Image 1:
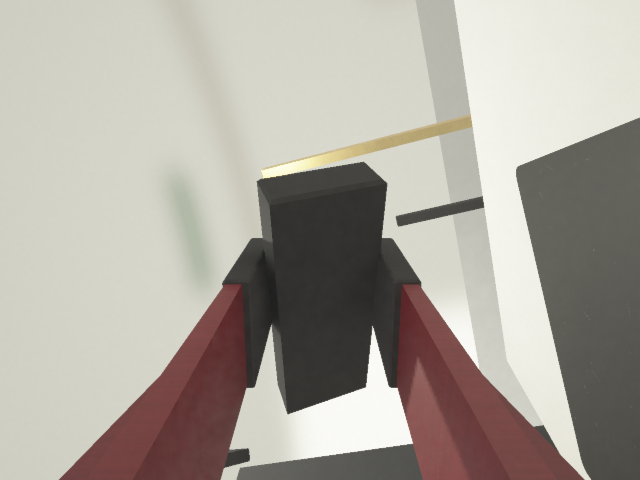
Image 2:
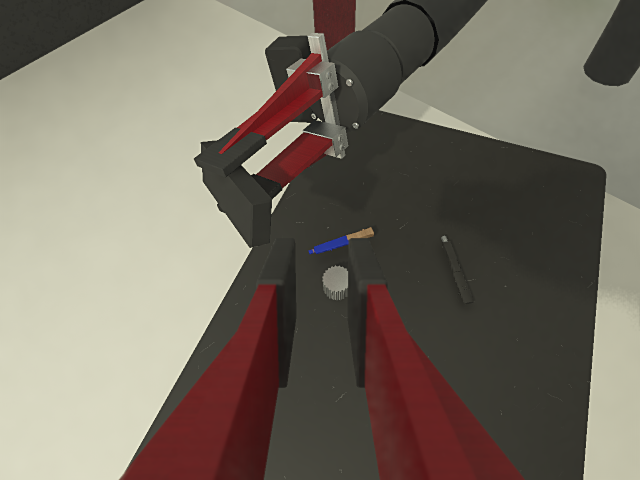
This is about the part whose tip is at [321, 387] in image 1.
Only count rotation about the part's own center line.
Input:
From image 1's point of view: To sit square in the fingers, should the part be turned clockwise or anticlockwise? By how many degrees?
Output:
clockwise, 21°
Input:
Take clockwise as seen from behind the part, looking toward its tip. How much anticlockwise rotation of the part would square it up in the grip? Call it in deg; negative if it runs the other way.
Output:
-21
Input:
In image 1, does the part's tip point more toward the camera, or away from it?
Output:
away
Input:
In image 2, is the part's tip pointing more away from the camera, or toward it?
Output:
toward
